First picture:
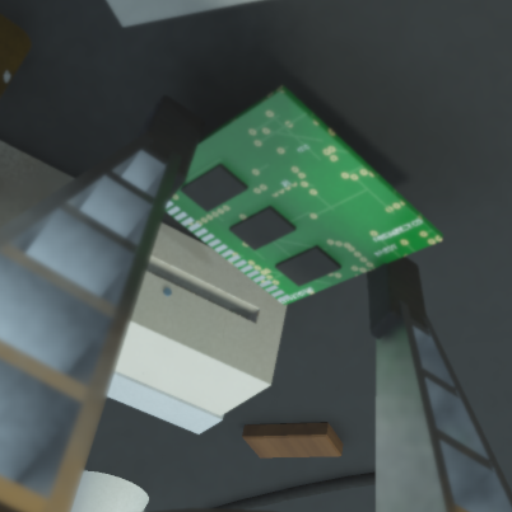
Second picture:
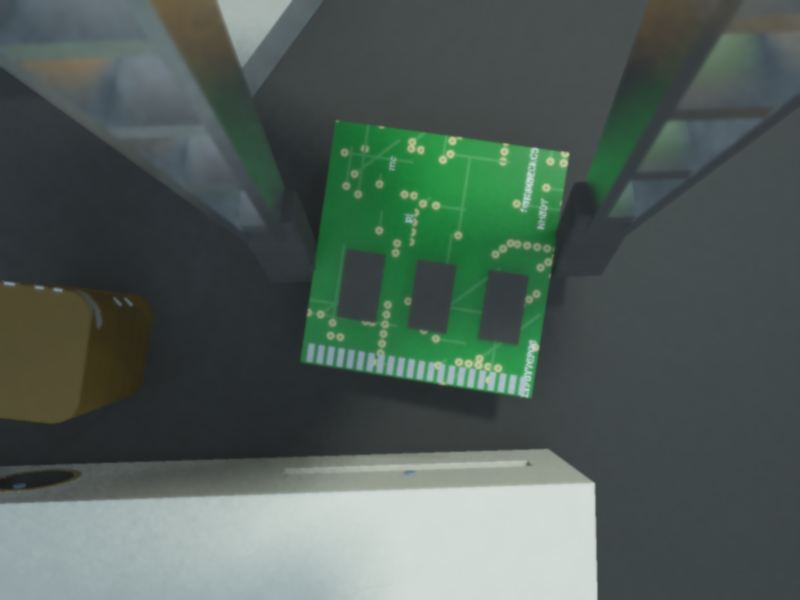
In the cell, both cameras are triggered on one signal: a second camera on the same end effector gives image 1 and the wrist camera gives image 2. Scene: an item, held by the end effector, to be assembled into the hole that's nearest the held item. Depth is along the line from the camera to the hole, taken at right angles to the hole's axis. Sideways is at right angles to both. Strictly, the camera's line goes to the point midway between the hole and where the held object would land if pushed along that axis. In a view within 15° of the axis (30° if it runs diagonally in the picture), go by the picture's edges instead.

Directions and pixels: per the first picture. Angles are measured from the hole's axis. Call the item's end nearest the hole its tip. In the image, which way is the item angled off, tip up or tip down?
Tip up

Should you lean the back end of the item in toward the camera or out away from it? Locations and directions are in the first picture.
toward

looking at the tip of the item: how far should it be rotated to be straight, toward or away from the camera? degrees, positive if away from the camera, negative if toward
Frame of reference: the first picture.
+2°

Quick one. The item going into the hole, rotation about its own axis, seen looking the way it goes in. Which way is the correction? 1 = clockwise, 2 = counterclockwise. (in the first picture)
2

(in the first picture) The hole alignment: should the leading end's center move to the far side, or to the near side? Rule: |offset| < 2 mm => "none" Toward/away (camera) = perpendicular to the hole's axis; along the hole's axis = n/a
none

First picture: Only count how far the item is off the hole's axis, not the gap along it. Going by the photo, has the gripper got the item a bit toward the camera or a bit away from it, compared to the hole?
A bit away from the camera, 0.8 mm.
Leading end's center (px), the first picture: [213, 246]
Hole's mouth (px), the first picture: [172, 274]
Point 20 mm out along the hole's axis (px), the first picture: [213, 238]
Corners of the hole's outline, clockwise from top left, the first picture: [83, 223], [259, 309], [256, 322], [77, 236]
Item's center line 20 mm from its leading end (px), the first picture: [271, 216]
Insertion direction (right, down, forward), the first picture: [-0.58, 0.52, 0.63]
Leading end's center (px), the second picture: [414, 379]
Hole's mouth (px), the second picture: [408, 467]
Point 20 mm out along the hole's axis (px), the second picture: [406, 365]
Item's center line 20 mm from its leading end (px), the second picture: [430, 279]
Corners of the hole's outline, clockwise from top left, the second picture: [286, 468], [526, 461], [531, 465], [283, 474]
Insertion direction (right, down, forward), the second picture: [0.02, 1.00, -0.02]
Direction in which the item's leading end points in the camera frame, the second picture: [-0.15, 0.99, 0.02]
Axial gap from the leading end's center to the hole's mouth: 17.1 mm
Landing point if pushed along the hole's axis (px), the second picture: [416, 466]
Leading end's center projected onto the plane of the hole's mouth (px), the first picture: [178, 277]
